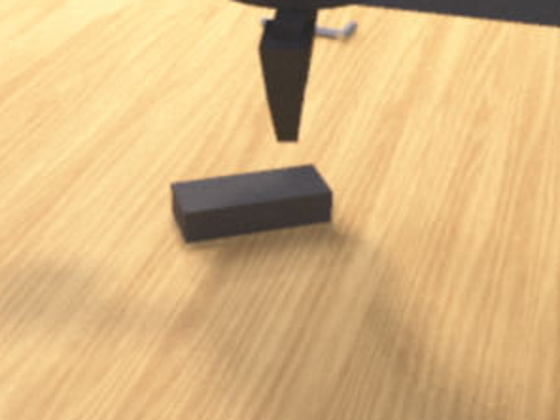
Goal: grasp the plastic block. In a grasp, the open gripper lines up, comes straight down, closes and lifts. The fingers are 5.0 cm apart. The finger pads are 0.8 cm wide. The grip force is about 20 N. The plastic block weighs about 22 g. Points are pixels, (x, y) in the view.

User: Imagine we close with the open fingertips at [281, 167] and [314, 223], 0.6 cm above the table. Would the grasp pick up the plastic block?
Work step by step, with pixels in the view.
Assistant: Way in: clear.
The fingers overlap it by 0.8 cm from their tips.
Width at the pads: 2.6 cm
Once gripped, the pads press on it head-on.
Weight: about 22 g
Center of mass: [251, 202], 2.1 cm horizontally from the middle of where it's gripped
The pads can hold that.
Answer: Yes.
